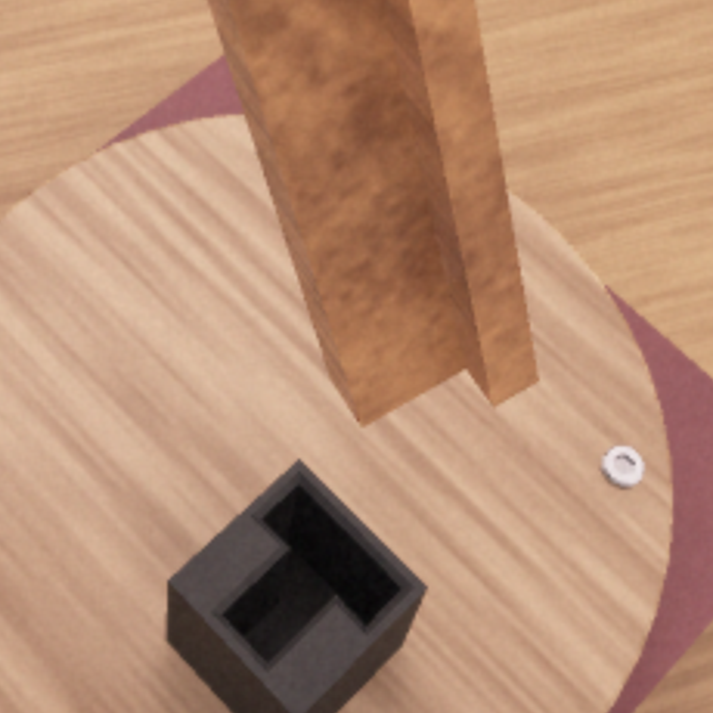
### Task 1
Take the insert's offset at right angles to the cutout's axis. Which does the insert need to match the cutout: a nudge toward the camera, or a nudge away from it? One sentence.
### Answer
It needs a nudge toward the camera.
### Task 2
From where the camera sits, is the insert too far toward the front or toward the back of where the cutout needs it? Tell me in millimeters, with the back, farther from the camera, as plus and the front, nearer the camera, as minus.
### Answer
+7 mm
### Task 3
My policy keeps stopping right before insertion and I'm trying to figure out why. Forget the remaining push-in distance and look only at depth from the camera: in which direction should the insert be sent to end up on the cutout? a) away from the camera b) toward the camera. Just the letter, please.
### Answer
b
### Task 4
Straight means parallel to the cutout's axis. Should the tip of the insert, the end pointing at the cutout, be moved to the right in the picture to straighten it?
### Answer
No
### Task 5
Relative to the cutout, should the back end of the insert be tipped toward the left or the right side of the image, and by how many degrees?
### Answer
Toward the right side, 17.0 degrees
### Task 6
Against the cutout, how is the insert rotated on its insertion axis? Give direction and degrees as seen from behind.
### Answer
Clockwise 16.8°
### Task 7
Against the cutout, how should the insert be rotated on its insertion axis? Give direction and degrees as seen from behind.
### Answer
Anticlockwise 16.8°
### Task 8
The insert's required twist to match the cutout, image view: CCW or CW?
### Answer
CCW
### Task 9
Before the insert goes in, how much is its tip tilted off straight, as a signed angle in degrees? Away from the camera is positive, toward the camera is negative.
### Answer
-4.9°
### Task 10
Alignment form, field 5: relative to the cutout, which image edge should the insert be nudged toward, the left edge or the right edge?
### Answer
Left edge
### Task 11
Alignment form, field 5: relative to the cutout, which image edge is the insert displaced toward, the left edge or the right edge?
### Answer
Right edge
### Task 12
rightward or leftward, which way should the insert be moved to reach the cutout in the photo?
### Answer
leftward
